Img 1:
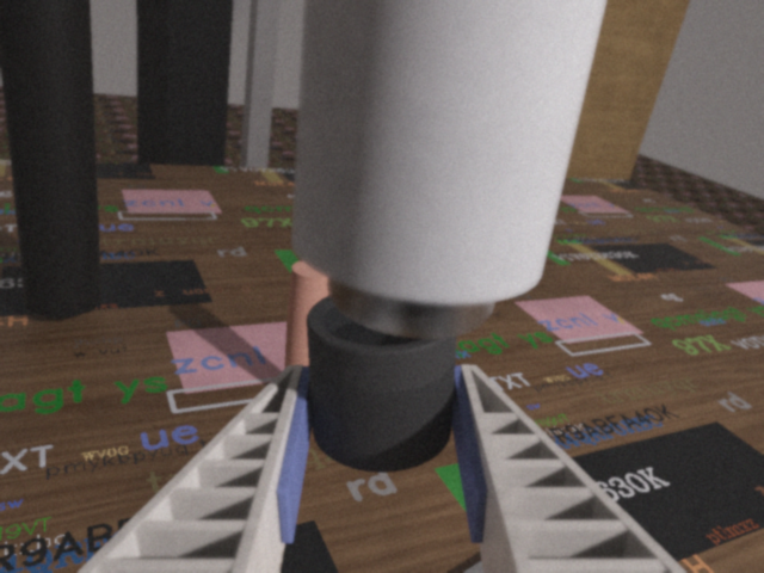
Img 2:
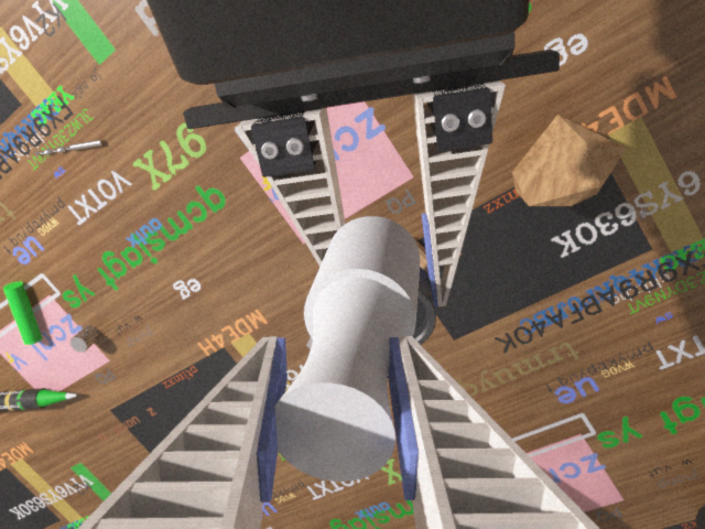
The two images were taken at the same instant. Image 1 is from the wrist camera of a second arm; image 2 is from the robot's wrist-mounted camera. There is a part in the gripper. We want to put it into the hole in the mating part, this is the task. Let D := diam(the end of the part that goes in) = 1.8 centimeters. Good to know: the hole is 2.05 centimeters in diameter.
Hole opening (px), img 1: (381, 314)
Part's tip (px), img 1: (409, 299)
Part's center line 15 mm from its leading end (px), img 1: (428, 162)
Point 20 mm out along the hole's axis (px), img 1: (381, 204)
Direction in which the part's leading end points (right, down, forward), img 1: [-0.11, 0.91, 0.41]
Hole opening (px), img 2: (398, 320)
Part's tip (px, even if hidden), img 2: (375, 250)
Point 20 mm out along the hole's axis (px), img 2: (401, 352)
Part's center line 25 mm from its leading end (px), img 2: (365, 291)
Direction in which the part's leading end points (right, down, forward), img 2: [0.14, -0.44, 0.89]
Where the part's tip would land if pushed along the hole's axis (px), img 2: (375, 225)
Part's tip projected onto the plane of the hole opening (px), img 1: (406, 447)
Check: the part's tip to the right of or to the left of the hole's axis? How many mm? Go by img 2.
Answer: 6 mm left
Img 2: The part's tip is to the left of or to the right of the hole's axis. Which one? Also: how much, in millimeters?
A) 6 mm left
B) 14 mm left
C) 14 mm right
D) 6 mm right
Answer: A
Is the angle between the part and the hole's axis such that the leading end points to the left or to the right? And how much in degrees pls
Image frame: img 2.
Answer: 6° right
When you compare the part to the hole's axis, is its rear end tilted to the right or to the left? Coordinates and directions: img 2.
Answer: Left
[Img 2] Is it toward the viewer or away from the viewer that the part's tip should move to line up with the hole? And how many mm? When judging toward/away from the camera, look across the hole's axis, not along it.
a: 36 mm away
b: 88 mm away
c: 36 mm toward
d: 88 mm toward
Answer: a
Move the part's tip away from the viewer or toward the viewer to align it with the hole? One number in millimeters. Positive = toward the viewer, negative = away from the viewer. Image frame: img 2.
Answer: -36
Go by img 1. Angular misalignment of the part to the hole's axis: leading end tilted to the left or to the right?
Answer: Left
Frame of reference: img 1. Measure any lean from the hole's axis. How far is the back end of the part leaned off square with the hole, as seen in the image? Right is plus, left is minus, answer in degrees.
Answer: 6°
